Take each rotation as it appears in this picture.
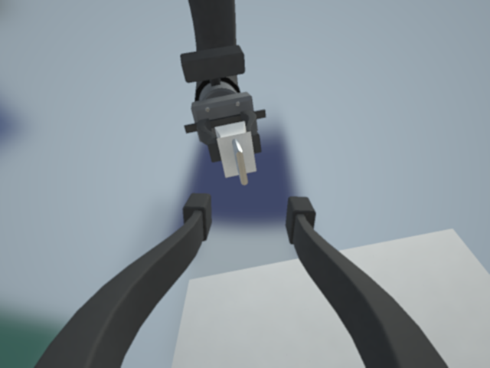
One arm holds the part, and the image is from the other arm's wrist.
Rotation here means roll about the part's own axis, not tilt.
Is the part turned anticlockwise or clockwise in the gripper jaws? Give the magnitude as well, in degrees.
0 degrees
